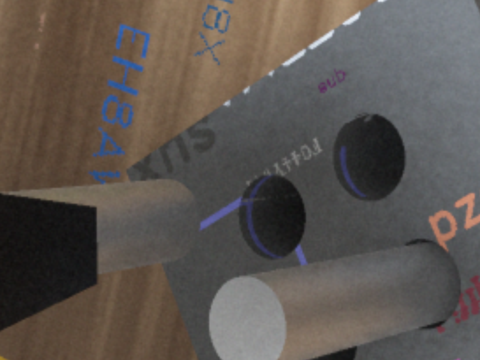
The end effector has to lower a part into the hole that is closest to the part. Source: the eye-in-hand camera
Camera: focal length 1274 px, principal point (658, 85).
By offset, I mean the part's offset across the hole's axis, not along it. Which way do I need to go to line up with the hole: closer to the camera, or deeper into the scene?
Closer to the camera.
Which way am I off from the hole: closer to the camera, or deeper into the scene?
Deeper into the scene.
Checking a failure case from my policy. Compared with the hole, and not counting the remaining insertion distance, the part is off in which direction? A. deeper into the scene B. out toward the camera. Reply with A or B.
A
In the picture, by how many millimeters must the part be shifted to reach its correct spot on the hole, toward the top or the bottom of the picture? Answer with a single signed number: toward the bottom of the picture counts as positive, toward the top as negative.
+1 mm
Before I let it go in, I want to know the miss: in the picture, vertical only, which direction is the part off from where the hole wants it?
Up
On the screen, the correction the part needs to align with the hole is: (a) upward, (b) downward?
(b) downward
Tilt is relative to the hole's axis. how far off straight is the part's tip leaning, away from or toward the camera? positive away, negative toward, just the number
+6°
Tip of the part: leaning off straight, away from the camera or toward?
Away
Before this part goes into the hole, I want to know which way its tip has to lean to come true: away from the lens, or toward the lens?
Toward the lens
